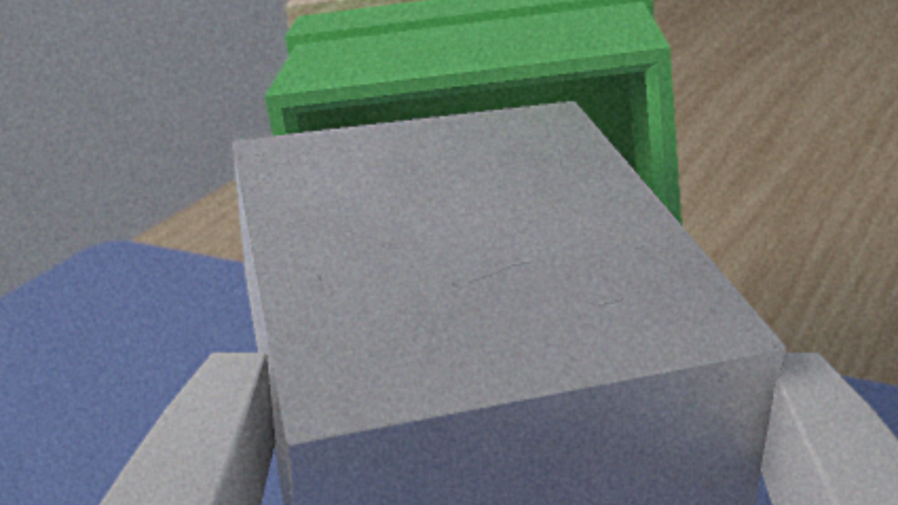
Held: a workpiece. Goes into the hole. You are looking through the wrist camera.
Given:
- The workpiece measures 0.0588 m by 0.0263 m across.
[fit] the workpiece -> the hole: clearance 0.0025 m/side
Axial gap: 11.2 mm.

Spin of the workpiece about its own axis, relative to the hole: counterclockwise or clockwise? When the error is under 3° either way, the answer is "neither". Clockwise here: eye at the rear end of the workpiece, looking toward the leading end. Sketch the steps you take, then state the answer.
Across its leading end, its midline runs from (238, 210) to (569, 165)
Matched to the hole, that would run from (242, 229) to (569, 147)
So it's rolled about 7° clockwise
Answer: clockwise
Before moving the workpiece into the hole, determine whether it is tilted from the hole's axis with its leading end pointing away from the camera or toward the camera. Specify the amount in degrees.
5° toward
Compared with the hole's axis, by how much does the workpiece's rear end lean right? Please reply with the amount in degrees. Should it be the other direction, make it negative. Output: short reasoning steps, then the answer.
Leading end at (411, 187)
50 mm back along its center line: (498, 373)
If it were straight, that would be at (386, 346)
The difference has a component of 114.1 px right
At about 7.66 px/mm, that's 114.1 / 7.66 = 14.9 mm
Its rear end leans asin(14.9 / 50) = 17° that way, so its leading end points left
Answer: 17
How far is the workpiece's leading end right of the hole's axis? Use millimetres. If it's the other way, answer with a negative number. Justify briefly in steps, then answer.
Leading end at (411, 187), hole at (479, 175)
Gap along the axis ≈ 11.2 mm
Pushed straight in, it lands at (415, 162)
Its miss has a component of 65.4 px left
Scale that way ≈ 5.43 px/mm
Offset = 65.4 / 5.43 = 12.0 mm
Answer: -12.0
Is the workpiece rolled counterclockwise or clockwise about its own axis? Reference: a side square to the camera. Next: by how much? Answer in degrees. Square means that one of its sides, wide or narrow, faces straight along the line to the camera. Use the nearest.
21° clockwise
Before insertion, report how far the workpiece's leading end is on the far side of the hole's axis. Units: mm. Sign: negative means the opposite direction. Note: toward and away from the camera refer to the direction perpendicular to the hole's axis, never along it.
-1.6
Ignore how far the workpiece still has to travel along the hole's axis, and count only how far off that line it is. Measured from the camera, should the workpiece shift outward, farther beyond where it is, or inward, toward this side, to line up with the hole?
Outward
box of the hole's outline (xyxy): [293, 74, 658, 269]
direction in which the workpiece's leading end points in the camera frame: [-0.28, -0.43, 0.86]
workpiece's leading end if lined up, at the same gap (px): (479, 201)
